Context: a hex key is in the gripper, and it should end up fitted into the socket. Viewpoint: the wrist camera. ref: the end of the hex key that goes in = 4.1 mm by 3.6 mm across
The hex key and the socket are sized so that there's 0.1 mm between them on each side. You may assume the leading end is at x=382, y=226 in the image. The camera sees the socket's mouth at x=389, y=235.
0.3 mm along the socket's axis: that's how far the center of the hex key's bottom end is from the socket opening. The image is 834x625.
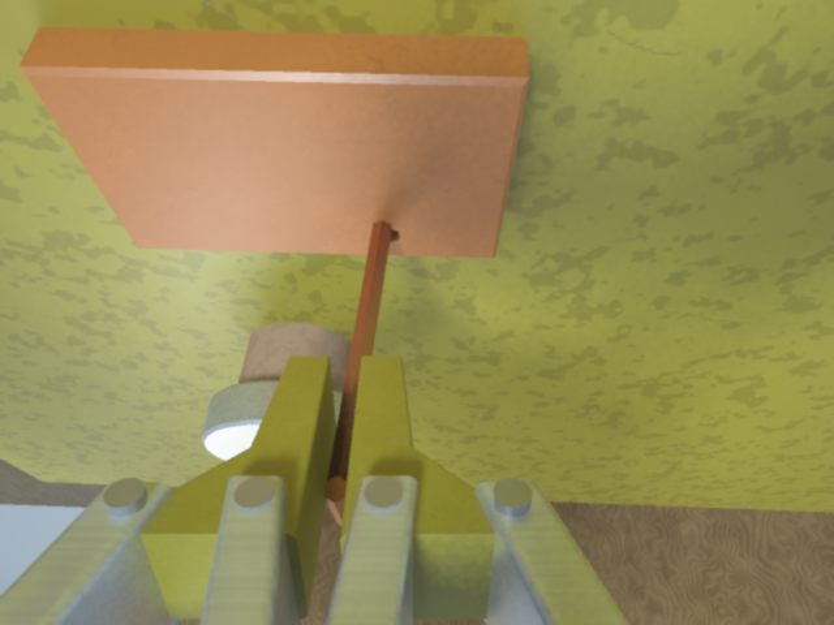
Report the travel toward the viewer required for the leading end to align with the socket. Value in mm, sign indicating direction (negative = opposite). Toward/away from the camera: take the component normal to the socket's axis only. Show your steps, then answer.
Leading end at x=382, y=226, socket at x=389, y=235
Gap along the axis ≈ 0.3 mm
Pushed straight in, it lands at x=382, y=225
Its miss has a component of 9.8 px toward the viewer
Scale that way ≈ 3.09 px/mm
Offset = 9.8 / 3.09 = 3.2 mm
=> -3.2
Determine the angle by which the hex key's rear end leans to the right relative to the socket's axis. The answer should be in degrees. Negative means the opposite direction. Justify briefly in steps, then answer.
Leading end at x=382, y=226
50 mm back along its center line: x=339, y=482
If it were straight, that would be at x=363, y=484
The difference has a component of 24.1 px to the left
At about 6.49 px/mm, that's 24.1 / 6.49 = 3.7 mm
Its rear end leans asin(3.7 / 50) = 4° that way, so its leading end points to the right
=> -4
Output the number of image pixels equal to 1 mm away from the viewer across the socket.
3.0
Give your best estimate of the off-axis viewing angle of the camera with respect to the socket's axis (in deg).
53°
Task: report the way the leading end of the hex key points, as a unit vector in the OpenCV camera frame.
[0.11, -0.86, 0.50]
